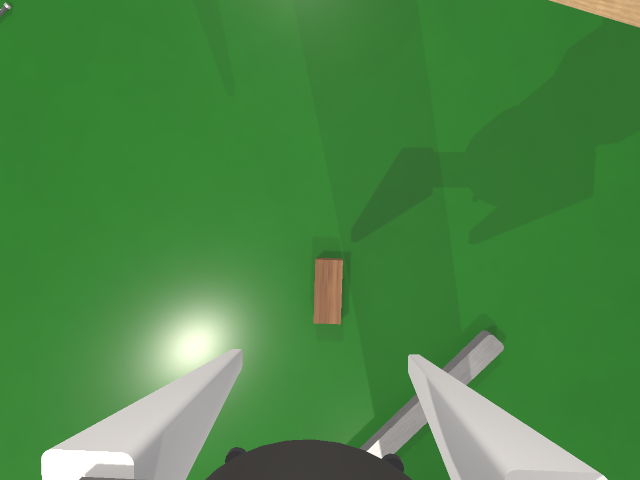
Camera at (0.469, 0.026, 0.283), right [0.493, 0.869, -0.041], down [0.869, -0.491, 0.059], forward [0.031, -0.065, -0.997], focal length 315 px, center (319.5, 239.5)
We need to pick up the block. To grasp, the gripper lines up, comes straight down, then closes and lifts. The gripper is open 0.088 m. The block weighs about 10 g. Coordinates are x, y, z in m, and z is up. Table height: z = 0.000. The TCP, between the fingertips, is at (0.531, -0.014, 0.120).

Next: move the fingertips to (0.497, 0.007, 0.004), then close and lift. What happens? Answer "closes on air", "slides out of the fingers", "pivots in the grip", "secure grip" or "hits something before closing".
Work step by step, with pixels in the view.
Open fingertips: (280, 258) and (378, 259)
Their height above the table: 0.004 m
Way in: clear.
The fingers overlap it by 0.009 m from their tips.
Width at the pads: 0.023 m
Once gripped, the pads press on it head-on.
Weight: about 10 g
Center of mass: (328, 290), 0.027 m horizontally from the middle of where it's gripped
The pads can hold that.
Answer: secure grip

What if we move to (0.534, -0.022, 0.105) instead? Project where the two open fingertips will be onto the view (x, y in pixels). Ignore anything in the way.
(240, 357) and (391, 362)

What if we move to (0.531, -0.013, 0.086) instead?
(258, 334) and (396, 338)
